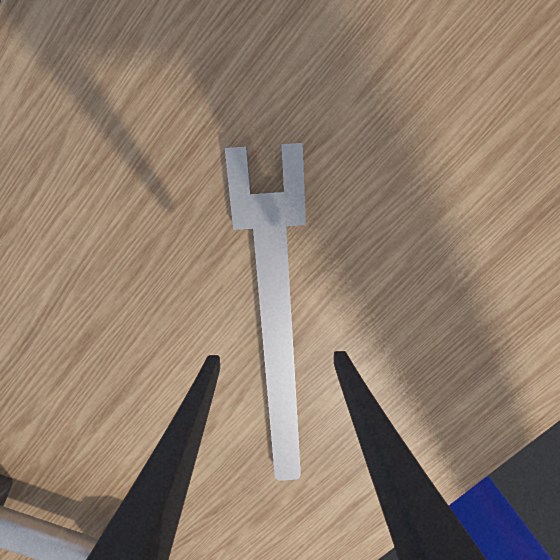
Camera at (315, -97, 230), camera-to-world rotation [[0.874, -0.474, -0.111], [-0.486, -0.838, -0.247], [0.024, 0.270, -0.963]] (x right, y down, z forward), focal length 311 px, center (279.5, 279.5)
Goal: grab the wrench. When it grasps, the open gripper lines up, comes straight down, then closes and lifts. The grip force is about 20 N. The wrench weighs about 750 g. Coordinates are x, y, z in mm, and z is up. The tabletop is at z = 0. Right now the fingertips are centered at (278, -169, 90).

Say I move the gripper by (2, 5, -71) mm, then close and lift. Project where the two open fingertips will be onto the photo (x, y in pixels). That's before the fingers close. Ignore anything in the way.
(235, 303) and (314, 300)

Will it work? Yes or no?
No
